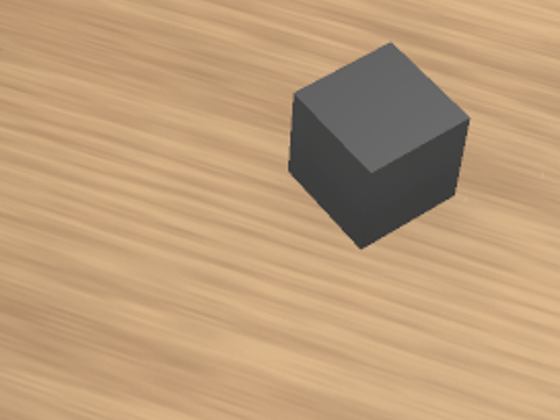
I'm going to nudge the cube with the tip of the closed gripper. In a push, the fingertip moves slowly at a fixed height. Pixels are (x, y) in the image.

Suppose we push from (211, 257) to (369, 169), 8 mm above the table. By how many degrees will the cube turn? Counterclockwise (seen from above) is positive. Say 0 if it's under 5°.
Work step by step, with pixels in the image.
In the image, it goes mostly right.
The center of mass is at (376, 145). Projected to the push's height, it's at (373, 167).
The push's line passes through the center of mass.
Pushing right, through the center of mass, slides it with almost no turn.
Answer: 0
